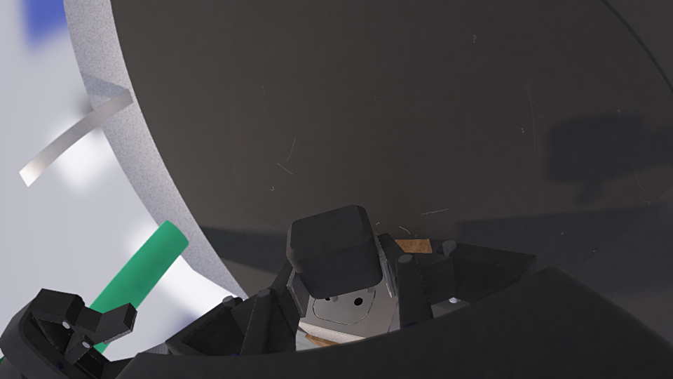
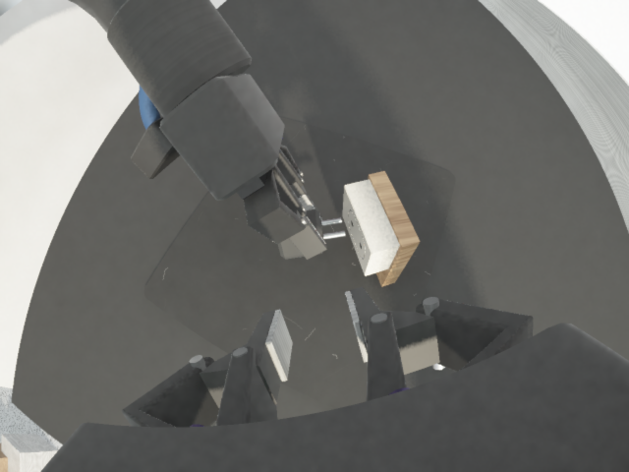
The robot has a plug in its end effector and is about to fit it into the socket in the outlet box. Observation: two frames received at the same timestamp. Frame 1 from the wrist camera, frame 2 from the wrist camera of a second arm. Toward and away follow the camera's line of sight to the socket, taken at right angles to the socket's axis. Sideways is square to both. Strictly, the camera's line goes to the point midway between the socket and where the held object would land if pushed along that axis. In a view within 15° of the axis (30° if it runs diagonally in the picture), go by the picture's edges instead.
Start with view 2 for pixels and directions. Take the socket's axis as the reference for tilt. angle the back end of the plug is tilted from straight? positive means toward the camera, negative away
-6°
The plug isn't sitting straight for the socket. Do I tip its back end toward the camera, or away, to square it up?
Toward
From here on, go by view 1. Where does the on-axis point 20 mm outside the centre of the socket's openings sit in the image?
(327, 279)
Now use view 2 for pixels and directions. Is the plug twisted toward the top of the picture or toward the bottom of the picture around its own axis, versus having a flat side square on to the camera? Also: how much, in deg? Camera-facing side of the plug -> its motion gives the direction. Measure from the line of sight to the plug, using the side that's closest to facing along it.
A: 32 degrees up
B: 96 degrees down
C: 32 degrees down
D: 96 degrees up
C
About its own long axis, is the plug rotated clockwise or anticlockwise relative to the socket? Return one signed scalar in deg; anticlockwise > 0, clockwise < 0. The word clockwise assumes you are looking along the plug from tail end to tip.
30
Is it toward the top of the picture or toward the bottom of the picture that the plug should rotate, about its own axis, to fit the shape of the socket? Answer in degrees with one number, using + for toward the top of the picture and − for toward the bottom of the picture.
-30
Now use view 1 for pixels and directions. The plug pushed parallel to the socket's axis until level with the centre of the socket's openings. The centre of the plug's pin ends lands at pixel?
(357, 301)
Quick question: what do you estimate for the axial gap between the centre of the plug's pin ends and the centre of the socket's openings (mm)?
7 mm
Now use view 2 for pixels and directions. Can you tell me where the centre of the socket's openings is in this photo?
(356, 234)
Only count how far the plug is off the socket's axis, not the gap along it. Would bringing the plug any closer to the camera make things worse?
No
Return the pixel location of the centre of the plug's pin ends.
(343, 226)
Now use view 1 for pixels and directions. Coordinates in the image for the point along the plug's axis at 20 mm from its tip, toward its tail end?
(343, 271)
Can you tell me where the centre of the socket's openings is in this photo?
(343, 299)
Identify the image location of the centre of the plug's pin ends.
(353, 294)
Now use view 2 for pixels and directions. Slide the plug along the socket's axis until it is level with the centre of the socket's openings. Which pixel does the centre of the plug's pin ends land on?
(352, 224)
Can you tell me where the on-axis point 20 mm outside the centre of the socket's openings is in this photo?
(329, 241)
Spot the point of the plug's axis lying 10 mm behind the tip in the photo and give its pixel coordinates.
(330, 228)
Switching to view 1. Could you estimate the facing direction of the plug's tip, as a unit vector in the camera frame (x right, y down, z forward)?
[0.26, 0.81, 0.52]
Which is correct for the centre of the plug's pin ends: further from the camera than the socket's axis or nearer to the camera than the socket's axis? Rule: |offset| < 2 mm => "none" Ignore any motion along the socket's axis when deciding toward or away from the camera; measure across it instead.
nearer
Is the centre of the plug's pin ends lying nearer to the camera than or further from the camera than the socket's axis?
nearer
